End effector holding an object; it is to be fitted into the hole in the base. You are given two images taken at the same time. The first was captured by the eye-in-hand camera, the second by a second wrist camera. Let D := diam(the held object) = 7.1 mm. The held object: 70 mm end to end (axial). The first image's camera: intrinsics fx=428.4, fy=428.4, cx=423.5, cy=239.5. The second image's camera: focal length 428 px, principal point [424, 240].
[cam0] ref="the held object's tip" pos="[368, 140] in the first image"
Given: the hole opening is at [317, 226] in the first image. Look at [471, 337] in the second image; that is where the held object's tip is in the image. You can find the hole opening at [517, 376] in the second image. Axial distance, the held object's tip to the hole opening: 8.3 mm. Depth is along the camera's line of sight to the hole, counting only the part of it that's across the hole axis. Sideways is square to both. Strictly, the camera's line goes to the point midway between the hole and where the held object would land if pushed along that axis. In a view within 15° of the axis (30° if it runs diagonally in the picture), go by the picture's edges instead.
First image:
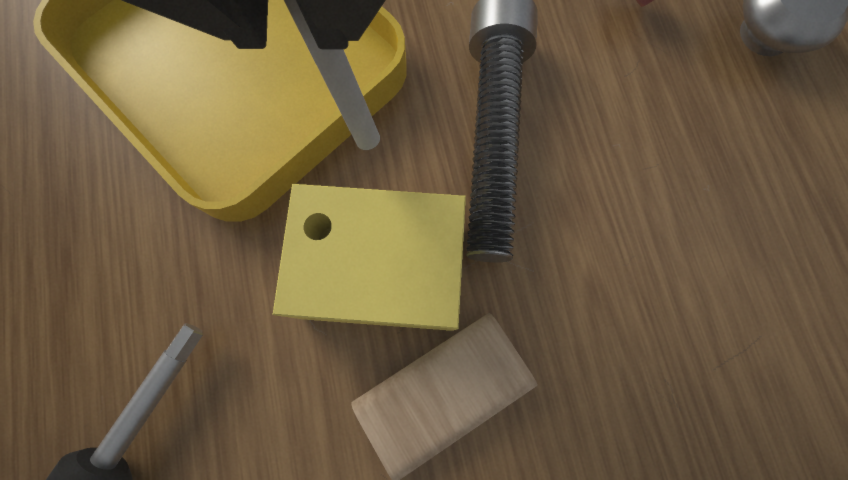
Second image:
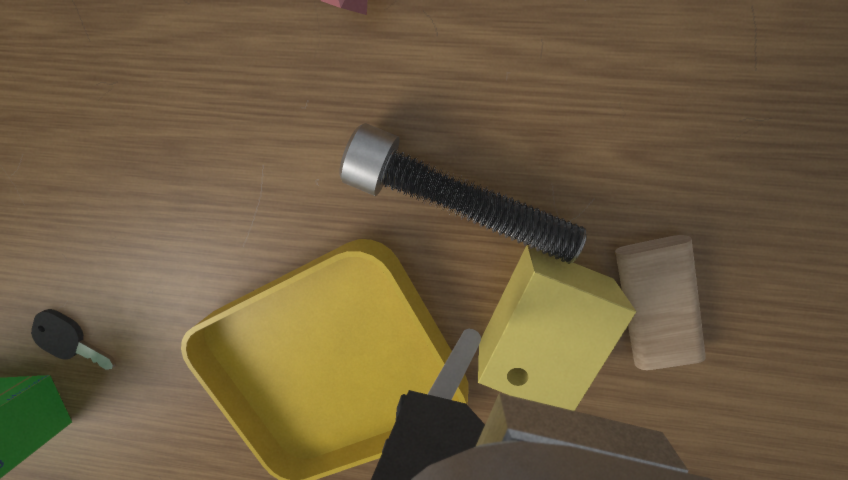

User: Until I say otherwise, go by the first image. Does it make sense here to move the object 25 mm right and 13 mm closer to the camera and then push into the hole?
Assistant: Not yet. That move goes the wrong way. Tilt the object's tail end 3° right and 17° closer to the camera, pivoting on its leading end. Move the object 25 mm left and 13 mm closer to the camera. Then push it straight in.
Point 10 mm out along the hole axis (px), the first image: [308, 217]
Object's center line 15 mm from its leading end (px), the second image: [457, 362]
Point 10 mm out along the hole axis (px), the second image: [519, 393]
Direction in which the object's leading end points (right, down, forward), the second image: [0.40, -0.39, 0.83]
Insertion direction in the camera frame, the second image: [0.14, -0.31, 0.94]
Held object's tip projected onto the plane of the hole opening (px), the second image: [472, 325]
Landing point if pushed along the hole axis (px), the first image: [371, 152]
